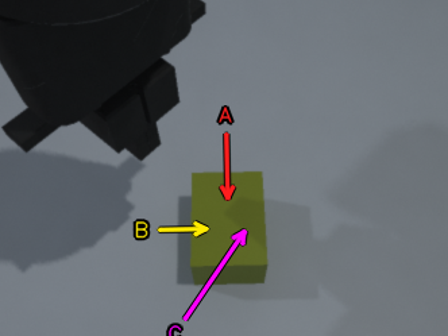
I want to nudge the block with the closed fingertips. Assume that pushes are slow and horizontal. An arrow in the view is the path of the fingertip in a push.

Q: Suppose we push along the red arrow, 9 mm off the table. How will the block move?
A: It slides along with almost no turn.
